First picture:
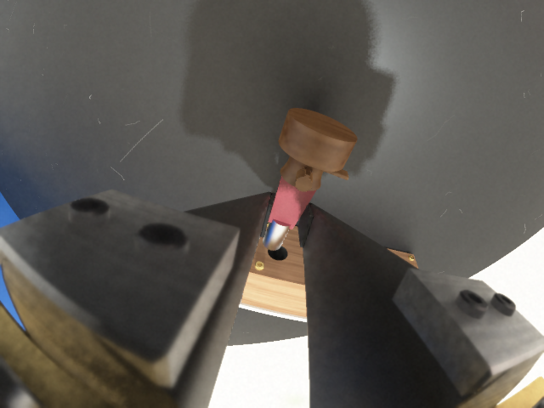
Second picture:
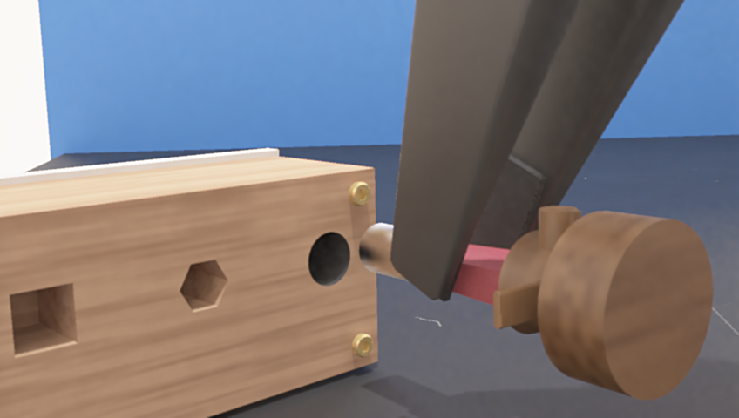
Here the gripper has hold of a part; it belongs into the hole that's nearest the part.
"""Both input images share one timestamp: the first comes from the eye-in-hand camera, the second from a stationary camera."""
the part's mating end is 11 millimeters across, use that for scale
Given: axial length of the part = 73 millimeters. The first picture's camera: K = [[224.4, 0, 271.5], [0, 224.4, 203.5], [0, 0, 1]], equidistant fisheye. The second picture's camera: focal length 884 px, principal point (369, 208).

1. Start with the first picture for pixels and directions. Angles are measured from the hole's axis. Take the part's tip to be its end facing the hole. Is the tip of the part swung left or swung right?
It's swung left.
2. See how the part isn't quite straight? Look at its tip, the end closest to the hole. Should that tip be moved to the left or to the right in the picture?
Right
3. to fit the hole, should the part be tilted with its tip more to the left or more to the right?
right
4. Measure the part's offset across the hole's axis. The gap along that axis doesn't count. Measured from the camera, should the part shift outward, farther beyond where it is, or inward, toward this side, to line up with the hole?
Outward
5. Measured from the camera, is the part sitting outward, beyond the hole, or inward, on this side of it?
Inward
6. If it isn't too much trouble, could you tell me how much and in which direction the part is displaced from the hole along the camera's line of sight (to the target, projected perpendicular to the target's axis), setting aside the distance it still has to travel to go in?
3.7 mm toward the camera
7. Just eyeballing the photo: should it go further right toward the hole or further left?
It should go further right.
